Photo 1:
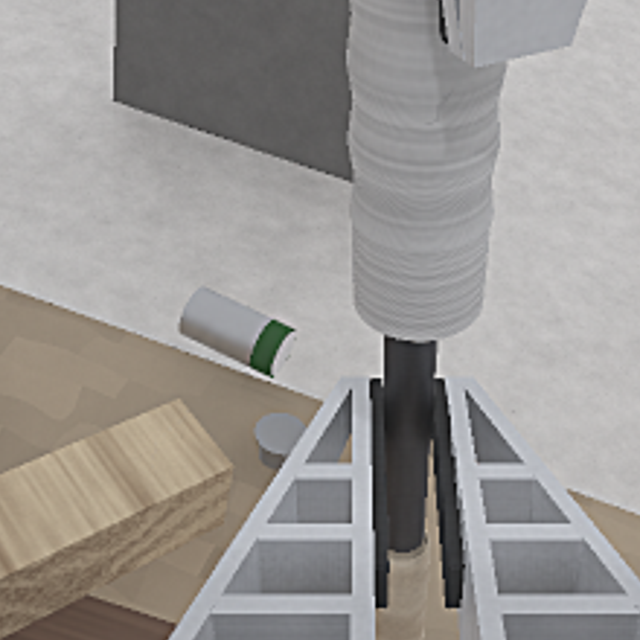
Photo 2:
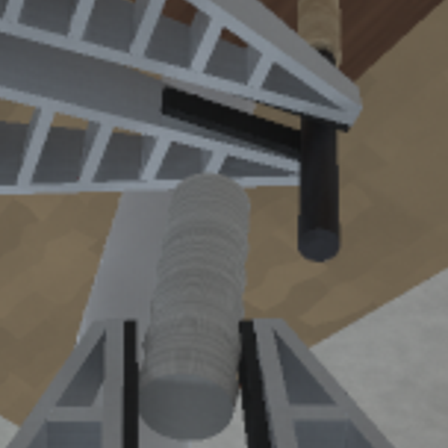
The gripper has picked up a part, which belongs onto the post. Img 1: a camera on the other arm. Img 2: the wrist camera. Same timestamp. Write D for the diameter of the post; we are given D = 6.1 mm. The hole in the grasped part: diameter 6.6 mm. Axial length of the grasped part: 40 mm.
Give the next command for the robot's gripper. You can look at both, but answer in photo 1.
Move the part 17.3 mm further from the camera. Then guide it straight on.
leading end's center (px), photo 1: x=418, y=300
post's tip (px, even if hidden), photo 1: x=418, y=190
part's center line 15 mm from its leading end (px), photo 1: x=423, y=152
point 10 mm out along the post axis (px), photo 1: x=422, y=100
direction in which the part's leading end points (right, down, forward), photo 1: [0.01, 0.74, 0.68]
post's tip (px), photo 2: x=318, y=250
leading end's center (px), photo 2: x=209, y=205
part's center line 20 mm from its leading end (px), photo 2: x=198, y=295
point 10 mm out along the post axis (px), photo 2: x=318, y=294
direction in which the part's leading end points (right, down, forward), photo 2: [0.13, -0.63, 0.77]
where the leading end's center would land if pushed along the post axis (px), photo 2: x=209, y=204
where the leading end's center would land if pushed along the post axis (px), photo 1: x=417, y=302
